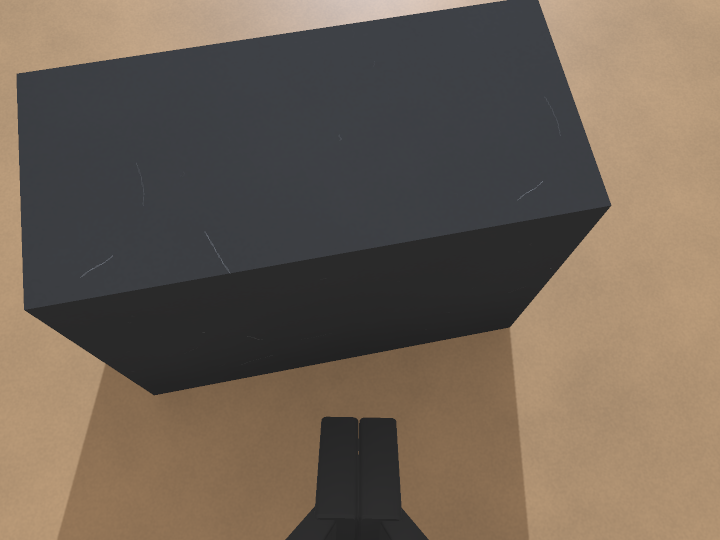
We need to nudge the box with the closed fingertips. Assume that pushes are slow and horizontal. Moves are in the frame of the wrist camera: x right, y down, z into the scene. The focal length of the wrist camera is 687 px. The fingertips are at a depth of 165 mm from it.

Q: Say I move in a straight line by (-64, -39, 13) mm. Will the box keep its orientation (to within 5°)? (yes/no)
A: no

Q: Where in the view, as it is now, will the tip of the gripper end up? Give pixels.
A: (112, 285)

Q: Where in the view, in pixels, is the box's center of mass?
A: (315, 227)
